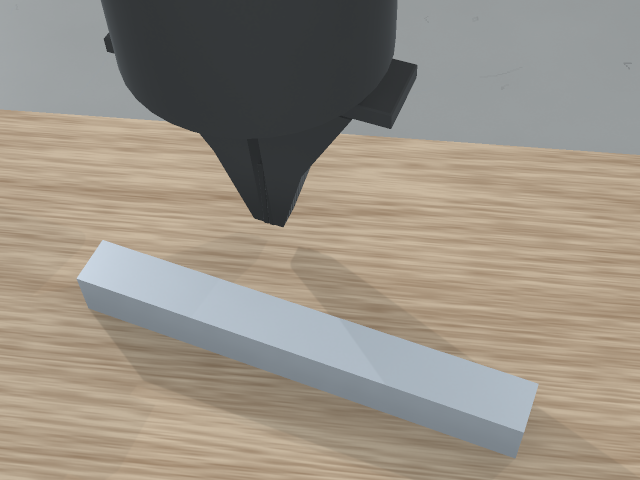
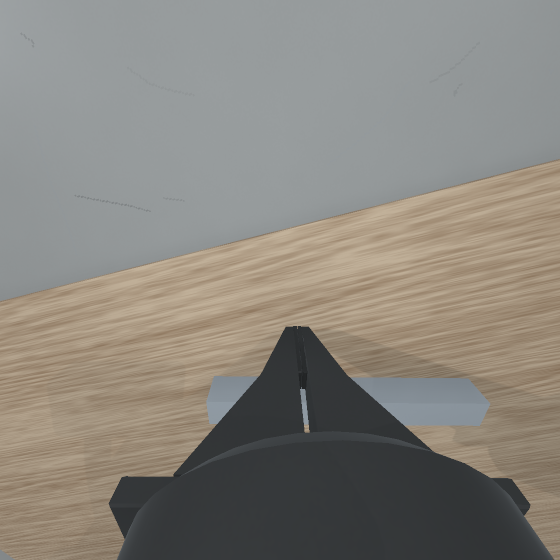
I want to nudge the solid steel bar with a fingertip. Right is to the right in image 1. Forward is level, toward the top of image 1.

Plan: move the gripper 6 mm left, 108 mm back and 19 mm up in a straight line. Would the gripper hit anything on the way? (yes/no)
yes
